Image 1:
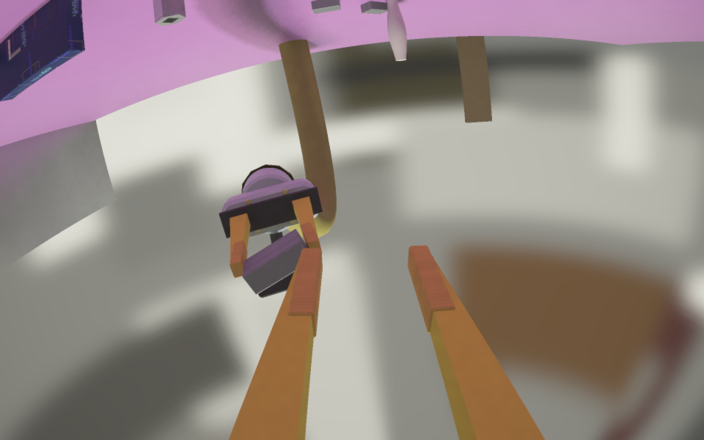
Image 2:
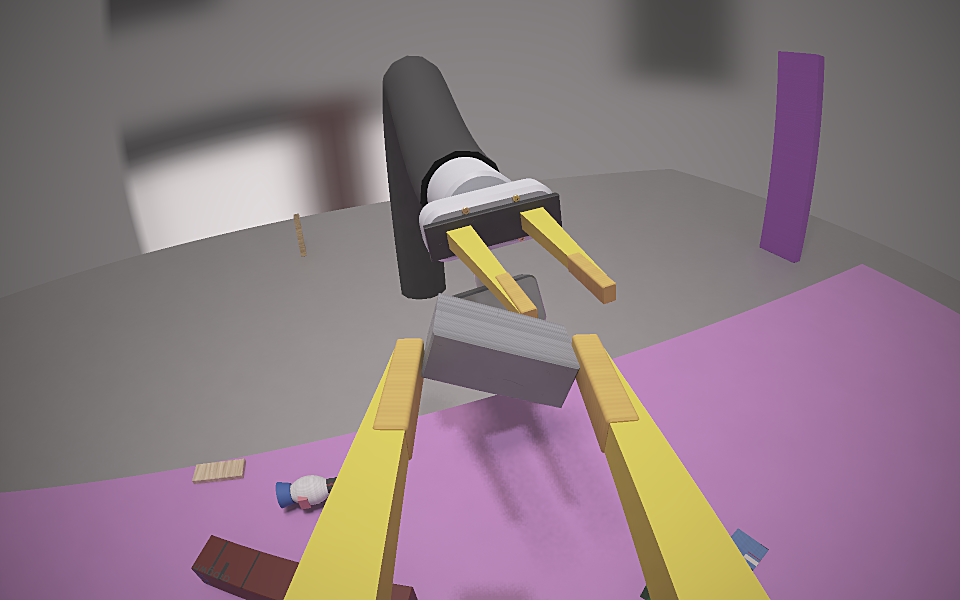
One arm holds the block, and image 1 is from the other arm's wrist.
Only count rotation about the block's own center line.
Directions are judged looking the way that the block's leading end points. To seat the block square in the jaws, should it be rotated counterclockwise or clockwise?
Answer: counterclockwise
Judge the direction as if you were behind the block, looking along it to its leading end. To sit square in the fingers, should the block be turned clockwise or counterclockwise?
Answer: counterclockwise
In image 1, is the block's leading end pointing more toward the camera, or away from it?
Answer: toward
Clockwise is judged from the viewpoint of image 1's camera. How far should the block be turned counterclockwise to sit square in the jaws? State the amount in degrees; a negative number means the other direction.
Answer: -17
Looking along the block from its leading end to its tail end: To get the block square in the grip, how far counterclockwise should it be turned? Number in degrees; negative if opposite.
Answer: -17
